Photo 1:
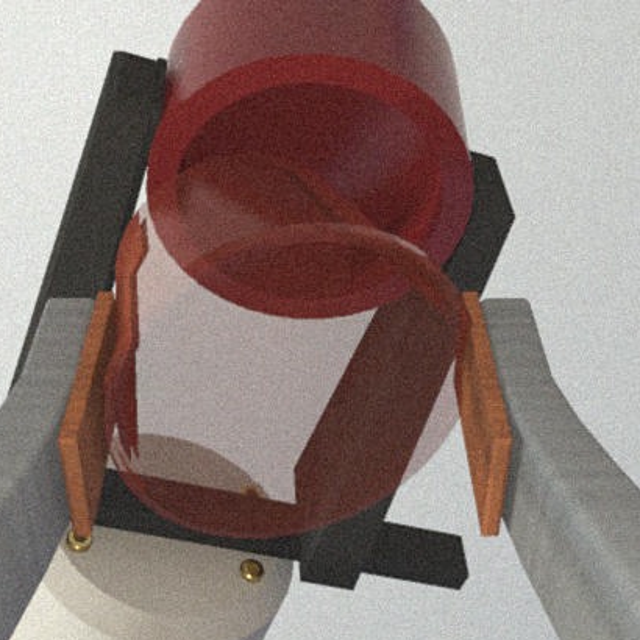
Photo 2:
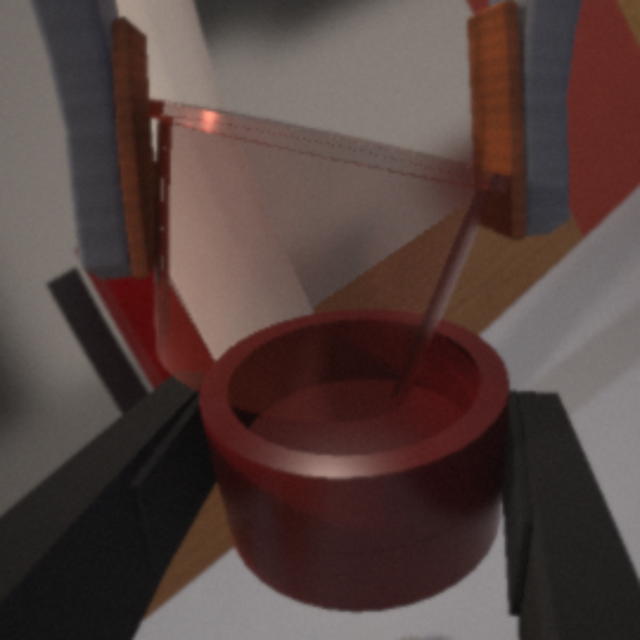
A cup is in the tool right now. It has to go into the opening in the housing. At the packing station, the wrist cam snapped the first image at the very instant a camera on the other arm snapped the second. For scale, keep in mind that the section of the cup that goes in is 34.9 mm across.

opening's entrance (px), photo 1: (309, 200)
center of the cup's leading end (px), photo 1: (237, 265)
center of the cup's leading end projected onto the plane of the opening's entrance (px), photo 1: (240, 233)
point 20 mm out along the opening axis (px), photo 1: (308, 294)
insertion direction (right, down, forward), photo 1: [0.01, -0.72, 0.69]
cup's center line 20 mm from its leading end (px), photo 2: (311, 219)
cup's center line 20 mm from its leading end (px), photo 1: (273, 346)
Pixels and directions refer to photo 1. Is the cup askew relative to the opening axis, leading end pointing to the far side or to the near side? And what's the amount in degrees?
9° to the far side
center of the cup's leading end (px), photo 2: (284, 363)
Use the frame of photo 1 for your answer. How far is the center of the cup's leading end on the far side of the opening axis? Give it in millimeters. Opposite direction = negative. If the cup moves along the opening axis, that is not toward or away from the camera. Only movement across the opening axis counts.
+7
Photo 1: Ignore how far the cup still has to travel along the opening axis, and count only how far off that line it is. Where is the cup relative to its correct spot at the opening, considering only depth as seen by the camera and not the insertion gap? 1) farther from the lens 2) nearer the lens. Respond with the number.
1
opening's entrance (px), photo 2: (353, 376)
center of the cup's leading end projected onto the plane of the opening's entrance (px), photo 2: (290, 407)
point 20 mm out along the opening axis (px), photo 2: (344, 252)
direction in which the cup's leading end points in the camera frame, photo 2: [-0.23, 0.96, 0.17]
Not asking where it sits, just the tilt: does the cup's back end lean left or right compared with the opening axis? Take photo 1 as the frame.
right
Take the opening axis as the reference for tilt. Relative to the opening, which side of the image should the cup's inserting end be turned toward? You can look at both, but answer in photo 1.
Right
